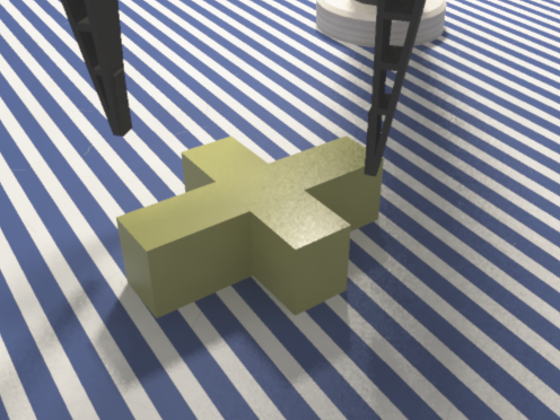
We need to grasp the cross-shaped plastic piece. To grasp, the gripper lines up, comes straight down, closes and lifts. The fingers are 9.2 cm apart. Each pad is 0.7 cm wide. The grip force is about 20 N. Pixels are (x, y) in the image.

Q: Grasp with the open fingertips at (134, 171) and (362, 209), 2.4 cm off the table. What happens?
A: It's held firmly, and lifts cleanly.
